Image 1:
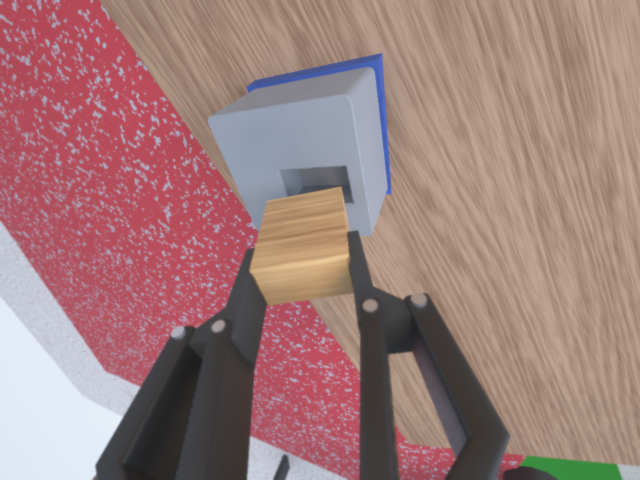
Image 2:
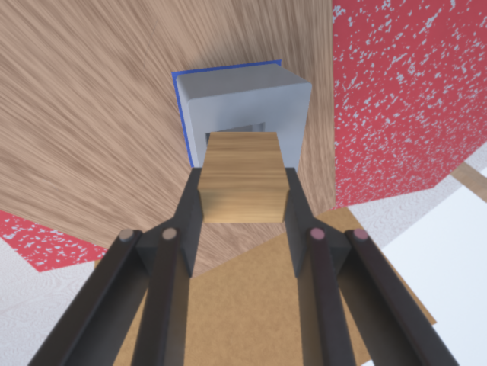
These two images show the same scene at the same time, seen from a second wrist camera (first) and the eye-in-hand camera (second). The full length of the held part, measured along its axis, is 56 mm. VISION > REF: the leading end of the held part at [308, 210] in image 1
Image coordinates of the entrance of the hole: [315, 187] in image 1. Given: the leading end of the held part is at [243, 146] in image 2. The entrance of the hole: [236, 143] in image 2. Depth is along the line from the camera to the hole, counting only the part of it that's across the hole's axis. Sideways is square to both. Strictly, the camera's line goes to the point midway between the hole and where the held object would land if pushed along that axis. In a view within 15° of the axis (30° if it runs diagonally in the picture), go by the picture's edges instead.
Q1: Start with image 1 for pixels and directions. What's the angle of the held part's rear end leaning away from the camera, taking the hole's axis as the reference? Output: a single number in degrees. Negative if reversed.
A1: -13

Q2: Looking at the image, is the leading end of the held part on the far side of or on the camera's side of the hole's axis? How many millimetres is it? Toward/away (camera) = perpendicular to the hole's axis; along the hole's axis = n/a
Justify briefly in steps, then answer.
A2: Image 1: leading end at [308, 210], hole at [315, 187]
Image 2: leading end at [243, 146], hole at [236, 143]
Let g be the gap along the axis, d the offset away from image 1's camera, and s the offset to the right in image 1
s ≈ 3.9 mm
In image 1 it looks 12.6 mm out along the axis: 0.62 g + 0.79 d - 0.01 s = 12.6
In image 2 it looks 4.3 mm out along the axis: 0.57 g - 0.31 d - 0.76 s = 4.3
Solving: g = 15.0 mm, d = 4.2 mm
Answer: far side, 4.2 mm

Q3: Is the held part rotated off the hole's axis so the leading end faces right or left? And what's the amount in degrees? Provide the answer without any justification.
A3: left, 15°
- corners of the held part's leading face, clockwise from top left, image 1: [270, 201], [339, 187], [345, 218], [281, 230]
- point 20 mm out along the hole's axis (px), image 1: [302, 206]
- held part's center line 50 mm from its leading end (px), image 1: [305, 273]
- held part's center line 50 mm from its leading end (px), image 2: [243, 199]
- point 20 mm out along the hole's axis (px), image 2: [246, 158]
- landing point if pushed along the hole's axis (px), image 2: [236, 136]
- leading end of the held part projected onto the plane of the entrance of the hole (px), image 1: [317, 195]
